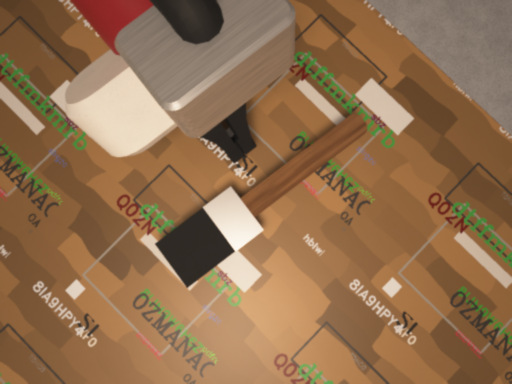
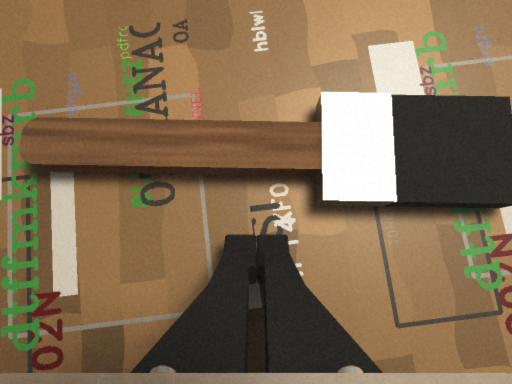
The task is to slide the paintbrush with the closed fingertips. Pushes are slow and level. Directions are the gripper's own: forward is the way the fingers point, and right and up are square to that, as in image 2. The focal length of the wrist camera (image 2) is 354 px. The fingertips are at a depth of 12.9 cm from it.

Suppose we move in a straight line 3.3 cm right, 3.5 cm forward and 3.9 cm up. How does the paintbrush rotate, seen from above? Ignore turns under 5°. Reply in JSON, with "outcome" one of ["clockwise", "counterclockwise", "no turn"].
{"outcome": "no turn"}
